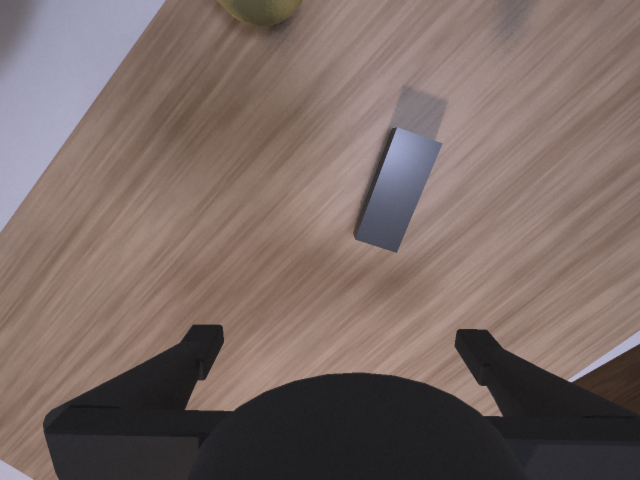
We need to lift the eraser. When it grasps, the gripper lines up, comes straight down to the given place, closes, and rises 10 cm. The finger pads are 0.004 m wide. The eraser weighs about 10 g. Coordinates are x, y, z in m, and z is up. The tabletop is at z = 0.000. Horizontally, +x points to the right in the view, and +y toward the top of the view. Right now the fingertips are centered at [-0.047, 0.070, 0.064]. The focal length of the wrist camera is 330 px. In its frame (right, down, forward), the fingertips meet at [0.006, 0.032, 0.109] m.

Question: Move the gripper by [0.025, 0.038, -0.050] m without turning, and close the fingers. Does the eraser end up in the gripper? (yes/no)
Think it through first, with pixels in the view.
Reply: Open fingertips: [306, 195] and [478, 198]
Their height above the table: 0.014 m
Way in: clear.
Between the pads: nothing. They close 0.003 m short of it.
Answer: no

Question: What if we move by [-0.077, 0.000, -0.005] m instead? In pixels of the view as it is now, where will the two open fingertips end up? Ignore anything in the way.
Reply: [5, 324] and [224, 328]

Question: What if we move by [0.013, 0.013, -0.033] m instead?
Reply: [276, 262] and [460, 265]

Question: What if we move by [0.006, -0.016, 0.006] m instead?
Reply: [242, 387] and [475, 392]

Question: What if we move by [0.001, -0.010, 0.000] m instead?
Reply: [229, 359] and [454, 363]

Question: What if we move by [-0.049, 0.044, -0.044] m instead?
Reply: [129, 182] and [310, 185]

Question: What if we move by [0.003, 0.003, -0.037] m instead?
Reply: [254, 280] and [429, 283]

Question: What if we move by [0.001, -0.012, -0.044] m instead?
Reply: [256, 303] and [419, 306]

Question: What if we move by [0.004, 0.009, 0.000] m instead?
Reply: [234, 308] and [471, 312]
